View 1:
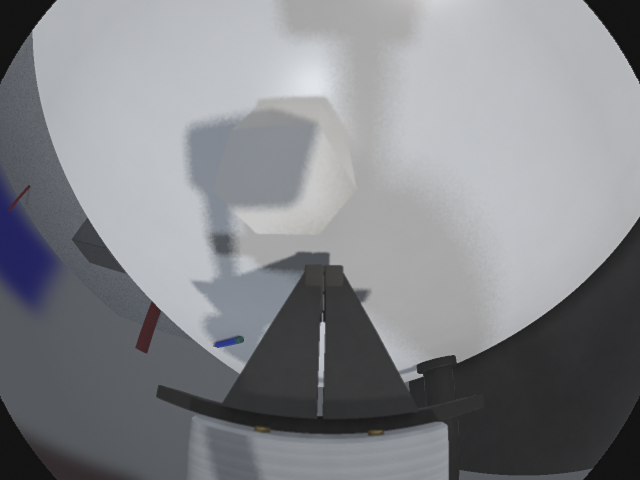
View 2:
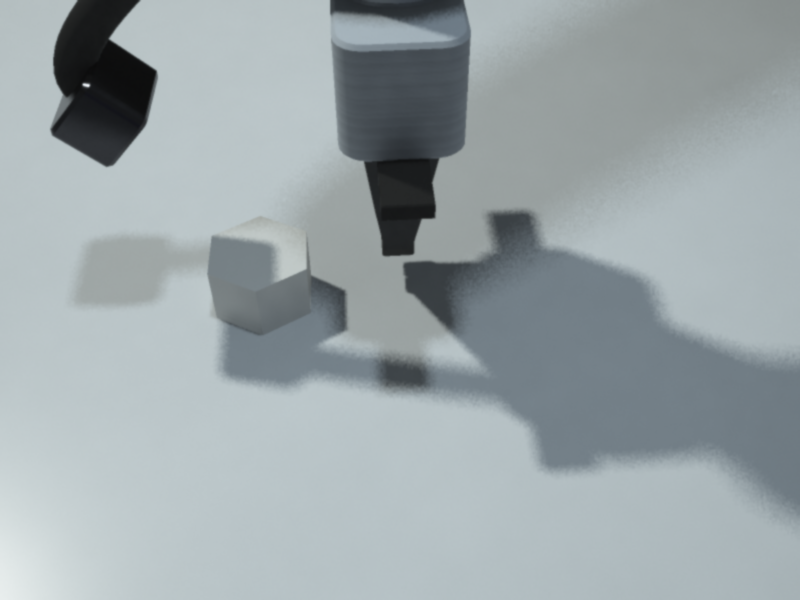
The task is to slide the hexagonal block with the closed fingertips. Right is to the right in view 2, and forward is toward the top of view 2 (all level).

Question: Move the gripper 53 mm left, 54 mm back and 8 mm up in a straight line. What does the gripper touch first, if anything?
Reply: The hexagonal block
